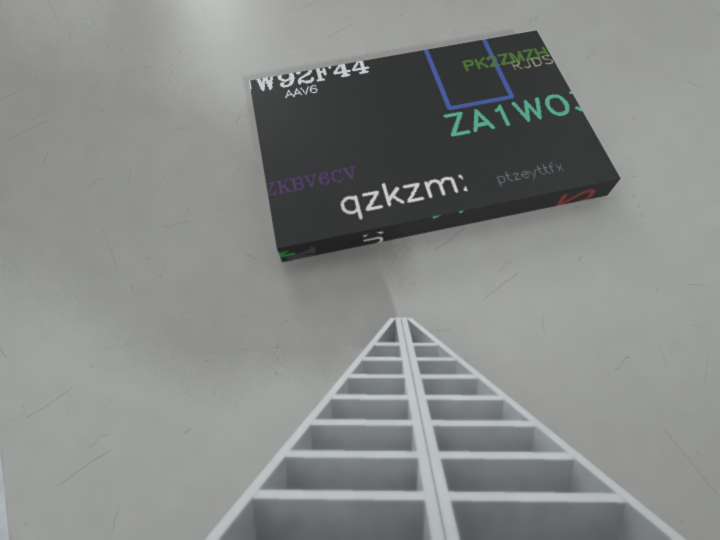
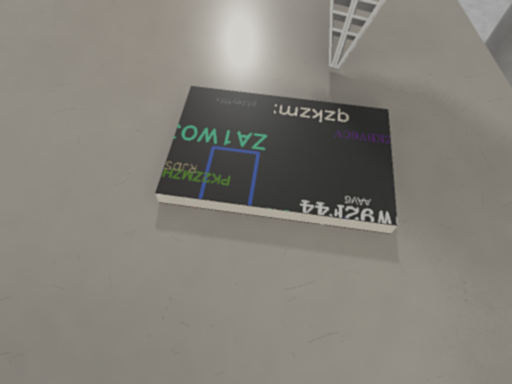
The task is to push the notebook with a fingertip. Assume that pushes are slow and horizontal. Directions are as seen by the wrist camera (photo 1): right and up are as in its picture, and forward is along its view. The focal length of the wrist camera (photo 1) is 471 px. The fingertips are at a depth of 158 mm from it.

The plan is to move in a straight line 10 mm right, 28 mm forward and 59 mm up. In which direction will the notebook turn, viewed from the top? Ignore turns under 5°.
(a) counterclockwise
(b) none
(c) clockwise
b

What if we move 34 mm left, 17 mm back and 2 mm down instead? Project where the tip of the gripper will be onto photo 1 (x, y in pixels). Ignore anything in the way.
[292, 352]
